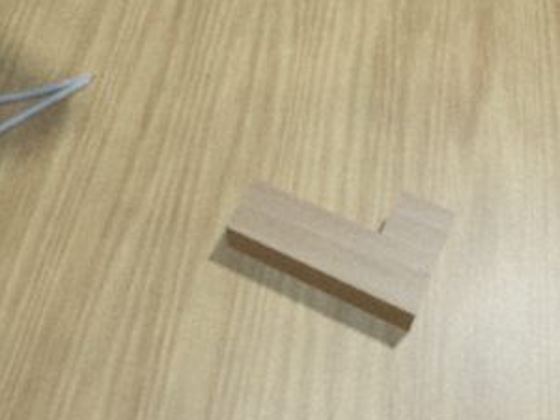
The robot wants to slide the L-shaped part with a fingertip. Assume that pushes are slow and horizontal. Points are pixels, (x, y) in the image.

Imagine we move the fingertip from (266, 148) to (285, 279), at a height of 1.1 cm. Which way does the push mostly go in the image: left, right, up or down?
down

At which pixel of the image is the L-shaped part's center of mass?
(348, 248)

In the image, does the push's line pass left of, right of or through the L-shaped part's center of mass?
Left of it

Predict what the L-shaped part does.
It slides, and turns counterclockwise by about 45° (seen from above).
